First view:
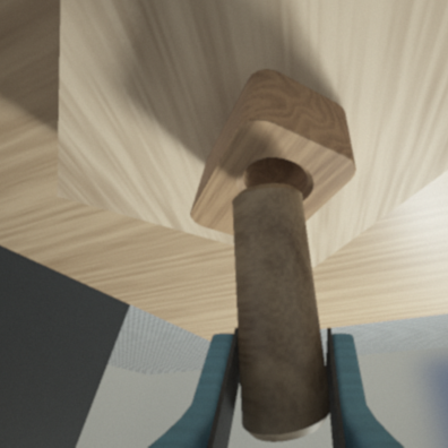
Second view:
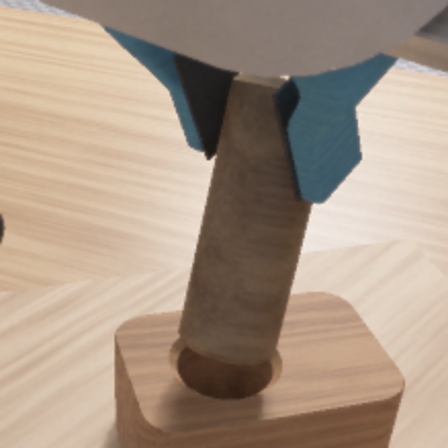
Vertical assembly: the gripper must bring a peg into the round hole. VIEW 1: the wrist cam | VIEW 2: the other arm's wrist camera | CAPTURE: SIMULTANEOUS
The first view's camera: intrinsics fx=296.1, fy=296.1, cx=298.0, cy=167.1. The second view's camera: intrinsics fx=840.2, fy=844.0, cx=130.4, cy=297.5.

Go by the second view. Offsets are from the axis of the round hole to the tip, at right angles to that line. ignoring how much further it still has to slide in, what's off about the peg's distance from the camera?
it's too close

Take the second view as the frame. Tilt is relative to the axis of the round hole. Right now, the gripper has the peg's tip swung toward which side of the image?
Left

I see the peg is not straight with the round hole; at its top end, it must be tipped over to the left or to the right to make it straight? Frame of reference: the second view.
It must be tipped to the left.

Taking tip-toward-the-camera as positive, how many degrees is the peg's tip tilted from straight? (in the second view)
22 degrees

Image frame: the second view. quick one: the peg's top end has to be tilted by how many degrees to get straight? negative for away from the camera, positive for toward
+22°
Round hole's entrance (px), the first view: (275, 185)
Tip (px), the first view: (267, 193)
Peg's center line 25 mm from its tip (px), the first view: (274, 275)
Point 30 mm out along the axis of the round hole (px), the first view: (269, 267)
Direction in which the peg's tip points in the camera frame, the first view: [-0.13, -0.92, 0.38]
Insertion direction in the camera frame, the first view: [0.00, -0.71, 0.70]
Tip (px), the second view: (224, 349)
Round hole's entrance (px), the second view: (225, 360)
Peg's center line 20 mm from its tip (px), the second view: (244, 264)
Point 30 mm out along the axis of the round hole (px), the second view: (235, 252)
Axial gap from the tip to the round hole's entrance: 6.4 mm
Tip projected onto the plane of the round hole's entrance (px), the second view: (222, 371)
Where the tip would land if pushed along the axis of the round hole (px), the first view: (268, 178)

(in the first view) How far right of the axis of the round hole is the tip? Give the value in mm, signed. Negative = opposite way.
-2.5
